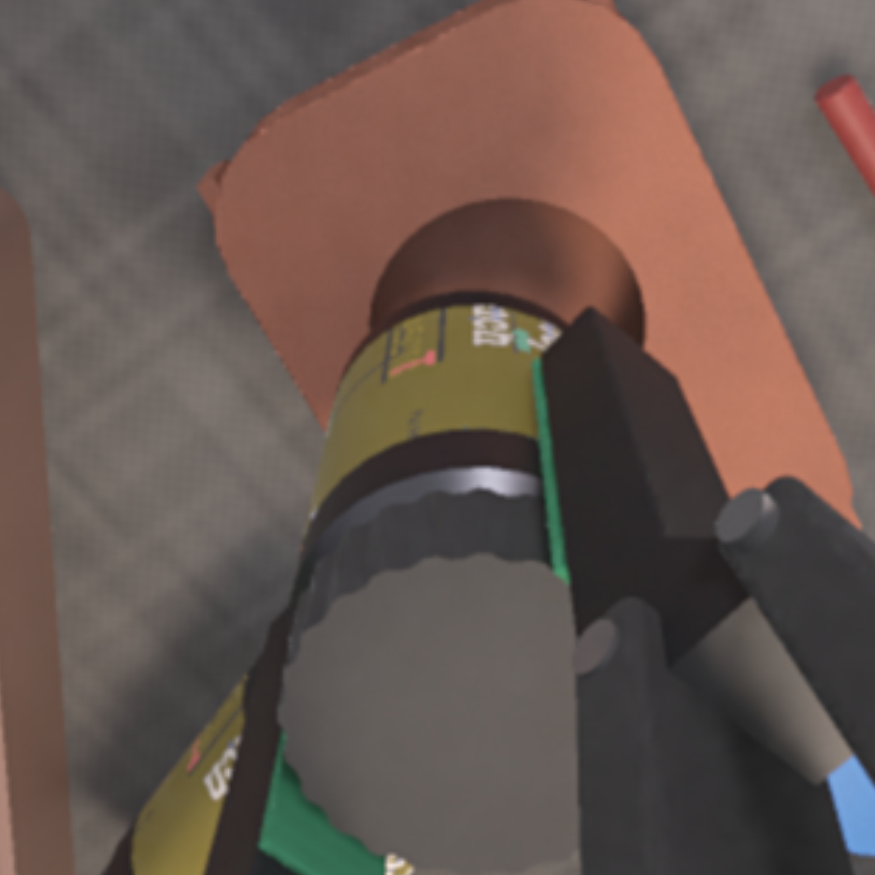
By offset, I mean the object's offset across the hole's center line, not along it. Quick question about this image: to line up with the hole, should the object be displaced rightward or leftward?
It should be displaced rightward.
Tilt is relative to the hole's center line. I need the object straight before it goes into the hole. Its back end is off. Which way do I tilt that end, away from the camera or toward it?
Toward the camera.
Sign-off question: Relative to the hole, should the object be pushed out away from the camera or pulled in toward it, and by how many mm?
In toward the camera, 10 mm
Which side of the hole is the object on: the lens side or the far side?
the far side
